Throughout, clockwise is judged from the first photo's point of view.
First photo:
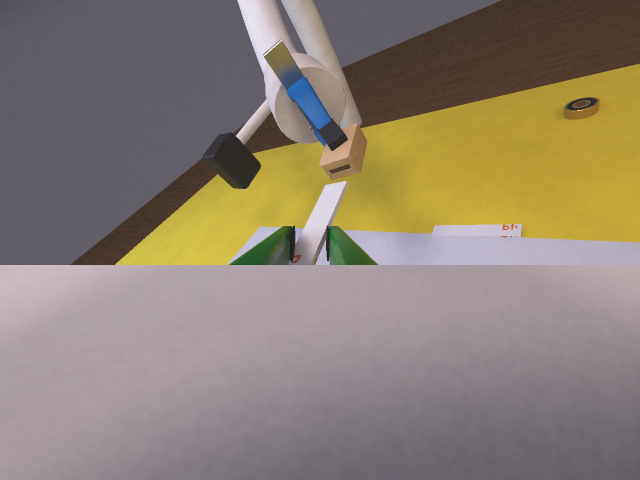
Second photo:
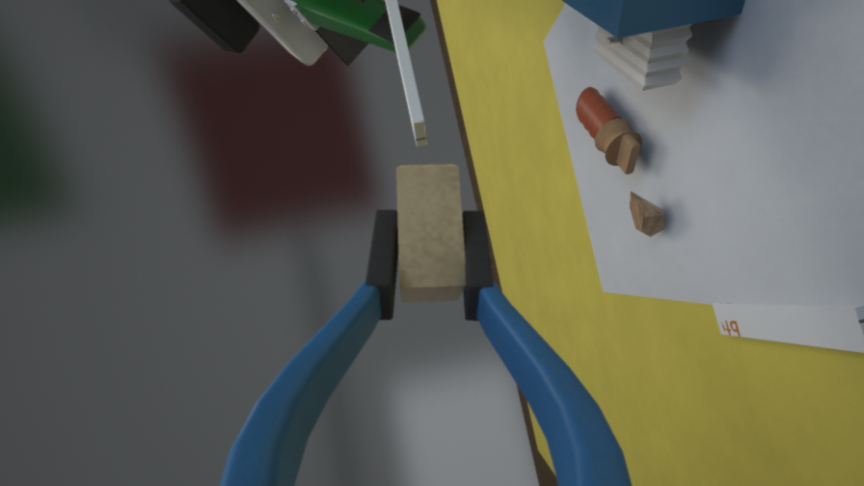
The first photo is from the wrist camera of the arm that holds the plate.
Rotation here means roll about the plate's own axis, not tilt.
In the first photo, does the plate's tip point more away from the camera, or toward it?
Away
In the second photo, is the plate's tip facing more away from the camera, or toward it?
Toward
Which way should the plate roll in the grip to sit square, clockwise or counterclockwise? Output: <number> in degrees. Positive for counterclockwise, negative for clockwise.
-26
